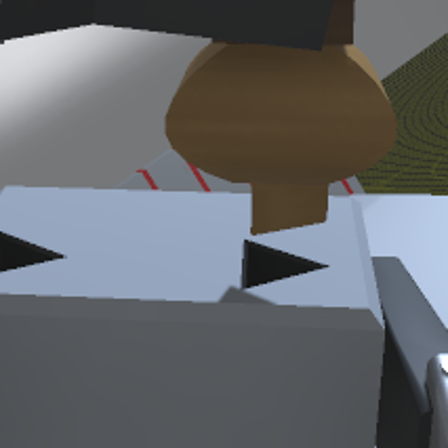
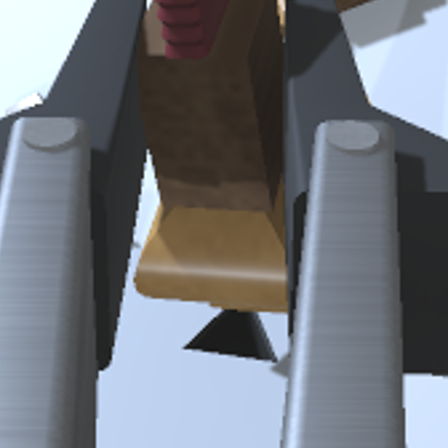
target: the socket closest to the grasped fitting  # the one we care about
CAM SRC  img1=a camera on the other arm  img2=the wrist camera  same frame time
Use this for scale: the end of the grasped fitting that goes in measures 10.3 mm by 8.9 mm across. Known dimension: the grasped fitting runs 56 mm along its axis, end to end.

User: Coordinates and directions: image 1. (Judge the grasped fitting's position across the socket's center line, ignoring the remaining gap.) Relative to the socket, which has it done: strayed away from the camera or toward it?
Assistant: toward

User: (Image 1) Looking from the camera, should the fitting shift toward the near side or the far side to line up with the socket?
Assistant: Far side

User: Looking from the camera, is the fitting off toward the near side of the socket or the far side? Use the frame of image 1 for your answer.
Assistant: Near side

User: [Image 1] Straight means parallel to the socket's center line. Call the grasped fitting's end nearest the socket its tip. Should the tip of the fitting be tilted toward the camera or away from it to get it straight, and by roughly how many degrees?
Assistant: Away from the camera, 6°
